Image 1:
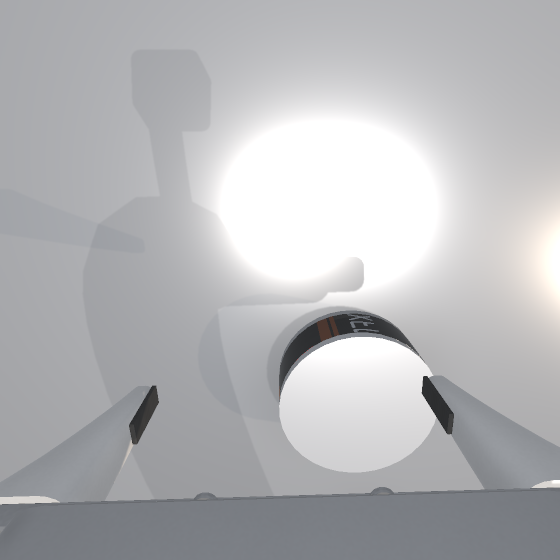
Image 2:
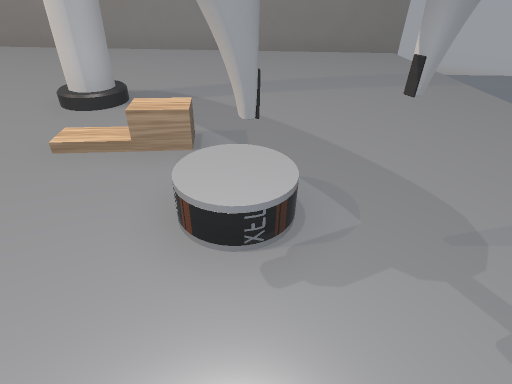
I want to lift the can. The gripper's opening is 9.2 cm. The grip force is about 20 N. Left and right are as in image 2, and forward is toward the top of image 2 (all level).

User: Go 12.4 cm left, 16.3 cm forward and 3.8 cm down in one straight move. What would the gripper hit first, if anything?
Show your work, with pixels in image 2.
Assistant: Path of the gripper's tip: [340, 105] to [172, 89]
Height above the table: 9.0 cm to 5.2 cm
Nothing is in the way.
Answer: Nothing
